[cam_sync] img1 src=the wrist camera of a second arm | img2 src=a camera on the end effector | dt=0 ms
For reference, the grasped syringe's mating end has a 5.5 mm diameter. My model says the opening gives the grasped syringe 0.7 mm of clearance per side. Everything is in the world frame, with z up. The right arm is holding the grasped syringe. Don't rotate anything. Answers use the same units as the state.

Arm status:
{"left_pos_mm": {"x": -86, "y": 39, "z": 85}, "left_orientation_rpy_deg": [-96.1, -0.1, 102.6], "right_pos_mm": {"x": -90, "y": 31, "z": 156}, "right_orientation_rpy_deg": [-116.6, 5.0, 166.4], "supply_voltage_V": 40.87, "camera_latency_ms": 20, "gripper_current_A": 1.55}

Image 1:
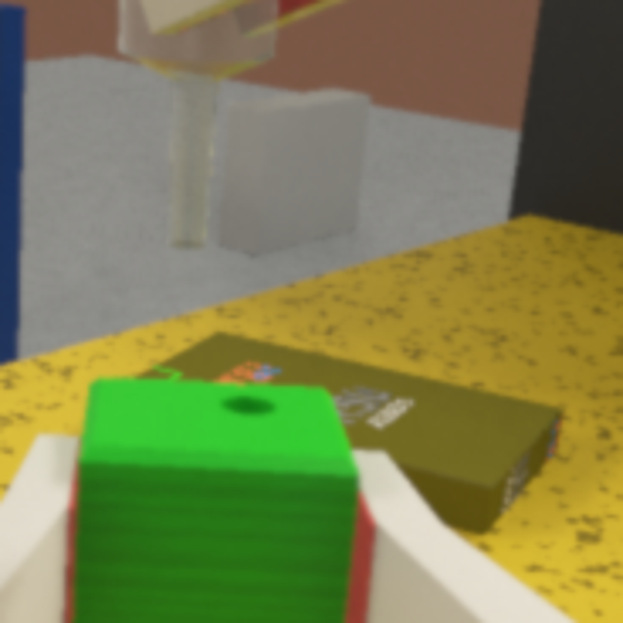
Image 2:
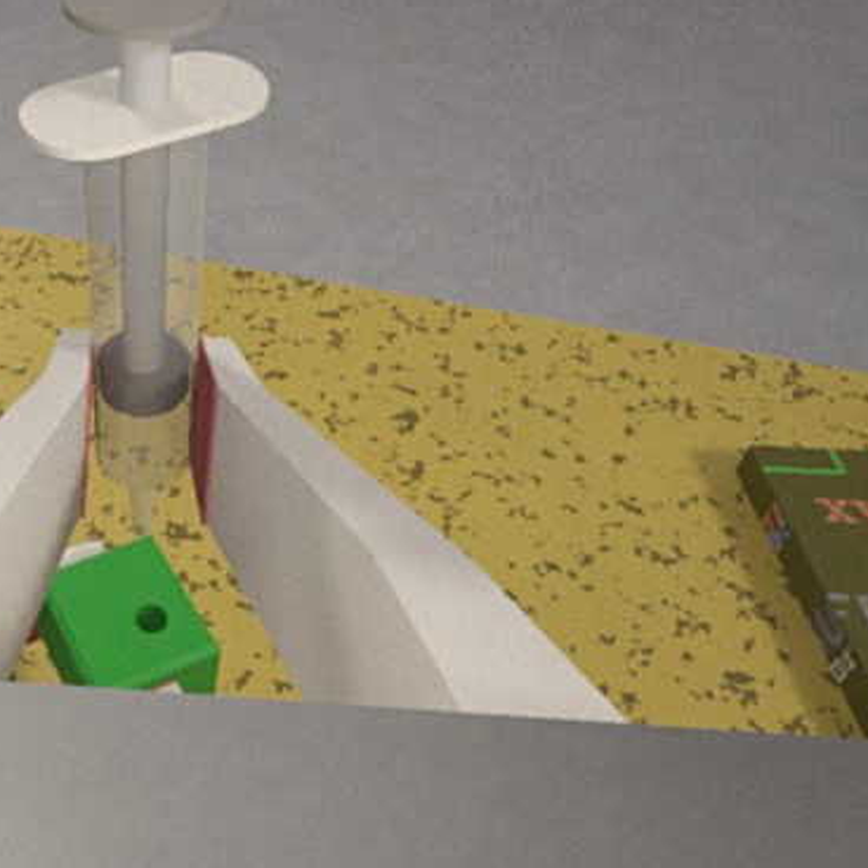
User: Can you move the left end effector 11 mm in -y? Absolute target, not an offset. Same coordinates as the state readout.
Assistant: {"x": -86, "y": 28, "z": 85}
